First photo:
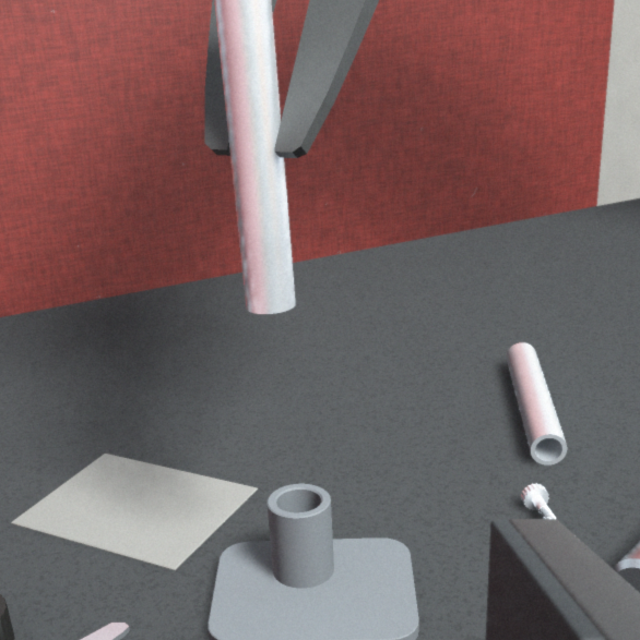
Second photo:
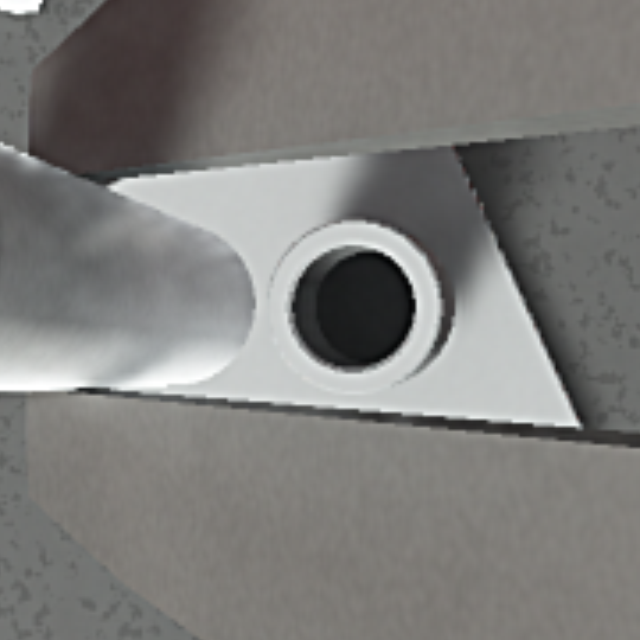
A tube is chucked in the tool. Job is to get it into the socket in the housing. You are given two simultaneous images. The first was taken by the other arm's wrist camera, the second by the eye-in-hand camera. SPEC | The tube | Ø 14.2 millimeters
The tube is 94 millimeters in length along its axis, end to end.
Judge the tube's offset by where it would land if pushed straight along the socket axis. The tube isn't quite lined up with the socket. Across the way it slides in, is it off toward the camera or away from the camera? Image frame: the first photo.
toward
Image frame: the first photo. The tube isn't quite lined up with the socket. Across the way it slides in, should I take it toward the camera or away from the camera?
away
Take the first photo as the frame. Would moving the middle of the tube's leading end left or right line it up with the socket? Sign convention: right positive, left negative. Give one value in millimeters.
4.3
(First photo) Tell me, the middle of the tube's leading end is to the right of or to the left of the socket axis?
Left
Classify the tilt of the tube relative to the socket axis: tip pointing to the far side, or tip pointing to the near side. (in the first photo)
Near side
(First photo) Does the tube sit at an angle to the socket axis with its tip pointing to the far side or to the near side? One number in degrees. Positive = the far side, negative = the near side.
-2
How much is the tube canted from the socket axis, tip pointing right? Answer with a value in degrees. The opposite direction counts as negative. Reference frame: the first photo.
1
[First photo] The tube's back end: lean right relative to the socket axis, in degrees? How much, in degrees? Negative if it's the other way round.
-1
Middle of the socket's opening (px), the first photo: (298, 499)
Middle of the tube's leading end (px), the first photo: (270, 305)
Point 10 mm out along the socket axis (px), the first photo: (296, 473)
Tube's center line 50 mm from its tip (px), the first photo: (254, 125)
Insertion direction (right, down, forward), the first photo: [0.07, 0.89, 0.45]
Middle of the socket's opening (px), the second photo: (353, 306)
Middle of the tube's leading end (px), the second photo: (175, 304)
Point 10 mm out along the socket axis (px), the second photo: (344, 306)
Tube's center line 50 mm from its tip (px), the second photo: (52, 281)
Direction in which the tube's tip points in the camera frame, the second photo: [0.21, 0.00, 0.98]
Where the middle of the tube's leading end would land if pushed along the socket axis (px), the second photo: (280, 305)
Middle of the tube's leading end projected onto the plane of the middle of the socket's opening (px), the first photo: (286, 512)
